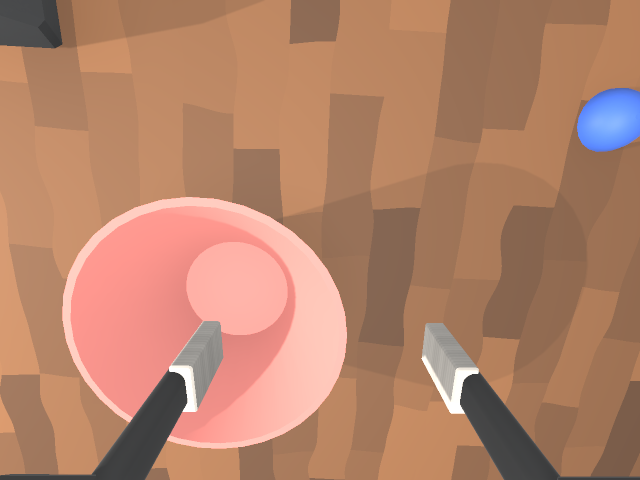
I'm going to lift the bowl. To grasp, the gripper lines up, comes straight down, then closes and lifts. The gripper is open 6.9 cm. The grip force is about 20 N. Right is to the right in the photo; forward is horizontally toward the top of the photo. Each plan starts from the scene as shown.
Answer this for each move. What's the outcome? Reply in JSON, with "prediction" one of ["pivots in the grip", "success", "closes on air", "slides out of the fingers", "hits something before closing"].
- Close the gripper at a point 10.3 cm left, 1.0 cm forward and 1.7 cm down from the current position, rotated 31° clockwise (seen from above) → {"prediction": "closes on air"}
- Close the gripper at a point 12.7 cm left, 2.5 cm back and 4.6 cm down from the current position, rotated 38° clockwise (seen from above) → {"prediction": "hits something before closing"}
